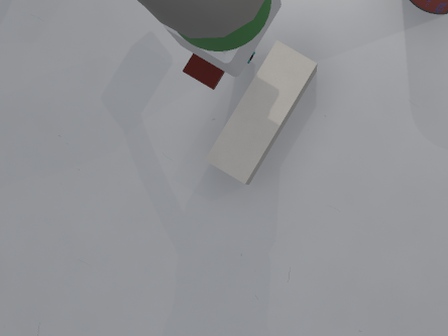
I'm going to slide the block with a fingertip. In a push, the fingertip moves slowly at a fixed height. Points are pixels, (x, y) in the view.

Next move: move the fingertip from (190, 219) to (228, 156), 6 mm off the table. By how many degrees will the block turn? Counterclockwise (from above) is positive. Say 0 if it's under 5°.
0
